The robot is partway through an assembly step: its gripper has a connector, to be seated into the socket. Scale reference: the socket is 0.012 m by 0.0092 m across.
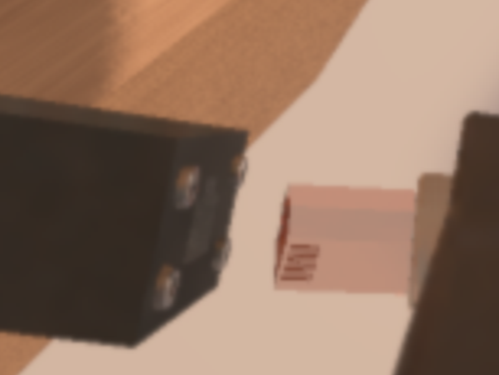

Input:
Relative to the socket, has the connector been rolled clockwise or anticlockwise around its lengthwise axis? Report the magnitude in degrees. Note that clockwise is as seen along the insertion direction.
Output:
24 degrees anticlockwise
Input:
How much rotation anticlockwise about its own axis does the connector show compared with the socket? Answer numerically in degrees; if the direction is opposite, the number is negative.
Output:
24
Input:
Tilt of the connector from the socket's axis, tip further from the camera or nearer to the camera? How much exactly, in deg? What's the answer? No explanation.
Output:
1 degree nearer
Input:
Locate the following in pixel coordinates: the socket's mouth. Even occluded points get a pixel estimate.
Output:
(202, 227)
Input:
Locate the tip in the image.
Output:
(282, 236)
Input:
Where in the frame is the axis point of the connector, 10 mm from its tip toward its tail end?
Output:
(370, 240)
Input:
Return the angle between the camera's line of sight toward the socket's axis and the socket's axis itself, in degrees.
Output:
79
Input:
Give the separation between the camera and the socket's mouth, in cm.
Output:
14.2 cm
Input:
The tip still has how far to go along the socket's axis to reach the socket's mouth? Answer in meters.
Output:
0.0091 m
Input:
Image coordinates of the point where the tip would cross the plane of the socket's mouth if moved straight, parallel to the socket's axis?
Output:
(203, 225)
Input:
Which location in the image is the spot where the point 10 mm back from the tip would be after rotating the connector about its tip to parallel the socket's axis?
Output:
(368, 248)
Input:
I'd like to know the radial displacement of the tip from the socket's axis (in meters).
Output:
0.0002
